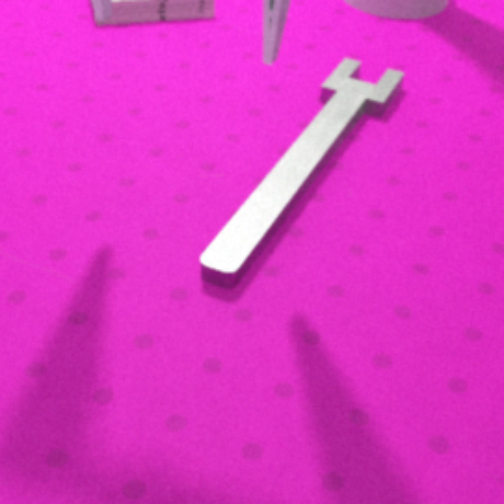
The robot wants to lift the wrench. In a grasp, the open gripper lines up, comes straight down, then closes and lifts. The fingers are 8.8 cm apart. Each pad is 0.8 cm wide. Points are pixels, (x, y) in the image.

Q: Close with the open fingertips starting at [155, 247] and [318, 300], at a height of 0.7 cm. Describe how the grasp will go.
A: It swings in the fingers, since they grip too far from its center of mass.
